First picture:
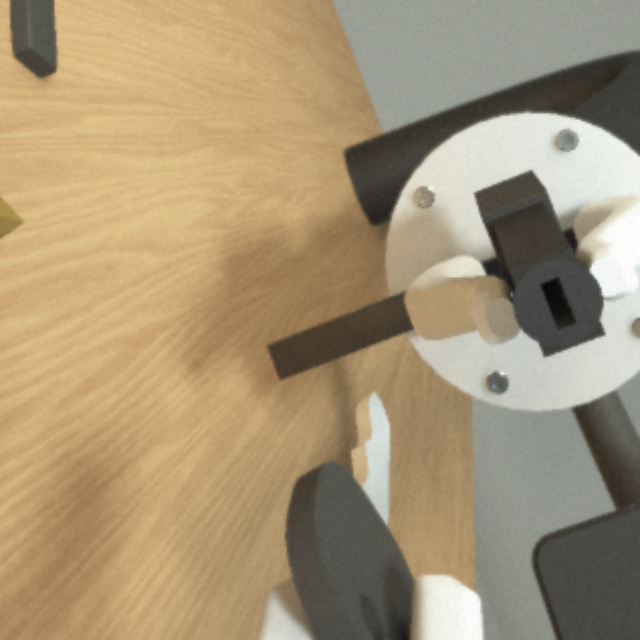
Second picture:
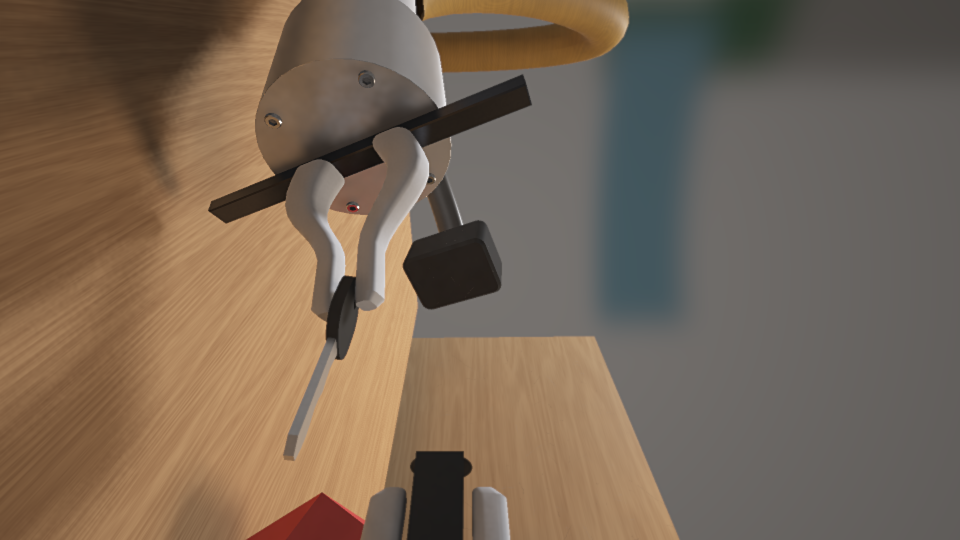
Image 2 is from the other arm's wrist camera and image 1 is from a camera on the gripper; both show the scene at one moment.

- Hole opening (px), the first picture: (558, 303)
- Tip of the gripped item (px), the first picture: (372, 401)
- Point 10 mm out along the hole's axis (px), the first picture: (571, 331)
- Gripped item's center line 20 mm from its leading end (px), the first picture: (367, 479)
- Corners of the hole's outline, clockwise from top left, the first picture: (539, 284), (558, 276), (576, 322), (557, 330)
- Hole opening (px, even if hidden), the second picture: (441, 467)
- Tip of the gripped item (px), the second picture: (288, 458)
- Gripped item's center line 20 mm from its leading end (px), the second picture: (322, 371)
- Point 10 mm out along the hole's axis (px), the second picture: (443, 420)
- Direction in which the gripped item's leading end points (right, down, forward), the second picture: [-0.03, 0.62, -0.78]
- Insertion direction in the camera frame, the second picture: [0.01, 0.63, -0.78]
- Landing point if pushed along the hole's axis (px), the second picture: (288, 459)
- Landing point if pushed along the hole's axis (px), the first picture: (372, 400)

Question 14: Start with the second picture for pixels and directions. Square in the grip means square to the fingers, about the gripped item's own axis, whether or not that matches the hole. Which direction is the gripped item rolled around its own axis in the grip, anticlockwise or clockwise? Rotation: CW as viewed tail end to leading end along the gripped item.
Anticlockwise

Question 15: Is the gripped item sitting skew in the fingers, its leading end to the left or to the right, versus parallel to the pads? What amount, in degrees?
2 degrees left

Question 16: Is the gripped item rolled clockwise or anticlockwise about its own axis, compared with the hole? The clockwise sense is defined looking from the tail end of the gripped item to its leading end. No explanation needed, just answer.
Anticlockwise

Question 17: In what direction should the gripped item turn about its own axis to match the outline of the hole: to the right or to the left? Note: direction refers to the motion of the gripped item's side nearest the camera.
Left

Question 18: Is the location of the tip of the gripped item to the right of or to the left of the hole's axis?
Left

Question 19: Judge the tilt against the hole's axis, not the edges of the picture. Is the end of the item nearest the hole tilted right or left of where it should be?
left

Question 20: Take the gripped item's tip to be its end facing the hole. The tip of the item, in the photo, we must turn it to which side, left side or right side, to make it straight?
right

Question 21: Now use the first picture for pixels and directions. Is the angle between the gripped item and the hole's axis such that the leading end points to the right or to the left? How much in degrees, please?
2 degrees left

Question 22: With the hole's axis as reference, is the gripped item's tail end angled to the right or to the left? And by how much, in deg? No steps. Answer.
2 degrees right

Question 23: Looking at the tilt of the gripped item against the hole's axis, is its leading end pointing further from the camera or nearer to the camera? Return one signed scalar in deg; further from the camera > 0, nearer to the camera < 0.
1

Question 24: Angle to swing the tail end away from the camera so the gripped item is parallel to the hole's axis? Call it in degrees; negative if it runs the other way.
1
